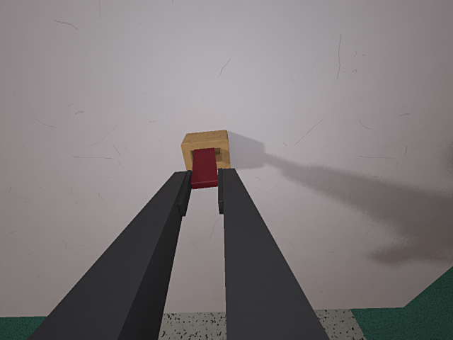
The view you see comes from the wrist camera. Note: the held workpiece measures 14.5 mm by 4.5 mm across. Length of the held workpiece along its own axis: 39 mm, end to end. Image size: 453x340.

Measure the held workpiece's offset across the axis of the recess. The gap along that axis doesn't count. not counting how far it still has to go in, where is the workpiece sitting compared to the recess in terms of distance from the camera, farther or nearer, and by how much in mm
nearer, 5.7 mm
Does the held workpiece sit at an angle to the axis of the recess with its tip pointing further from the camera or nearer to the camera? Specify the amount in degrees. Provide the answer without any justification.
Nearer, 2°
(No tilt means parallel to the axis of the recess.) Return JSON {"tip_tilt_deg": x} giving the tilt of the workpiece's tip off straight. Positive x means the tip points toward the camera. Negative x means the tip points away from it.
{"tip_tilt_deg": 2}
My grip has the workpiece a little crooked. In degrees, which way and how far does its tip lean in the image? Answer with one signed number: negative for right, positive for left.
5°
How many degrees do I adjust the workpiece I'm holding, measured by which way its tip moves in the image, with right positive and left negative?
5°
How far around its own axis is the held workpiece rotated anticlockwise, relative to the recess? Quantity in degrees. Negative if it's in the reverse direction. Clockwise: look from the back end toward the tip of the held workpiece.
-2
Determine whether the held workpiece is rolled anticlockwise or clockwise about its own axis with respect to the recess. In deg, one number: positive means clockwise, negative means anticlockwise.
+2
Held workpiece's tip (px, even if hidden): (204, 150)
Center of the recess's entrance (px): (206, 157)
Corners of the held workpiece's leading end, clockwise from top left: (194, 149), (213, 147), (214, 152), (195, 154)
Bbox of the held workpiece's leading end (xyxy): [194, 147, 214, 154]
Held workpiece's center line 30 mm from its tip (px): (205, 175)
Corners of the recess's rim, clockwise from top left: (191, 151), (219, 149), (221, 162), (193, 164)
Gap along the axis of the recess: 2.2 mm
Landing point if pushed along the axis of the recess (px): (204, 149)
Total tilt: 5°
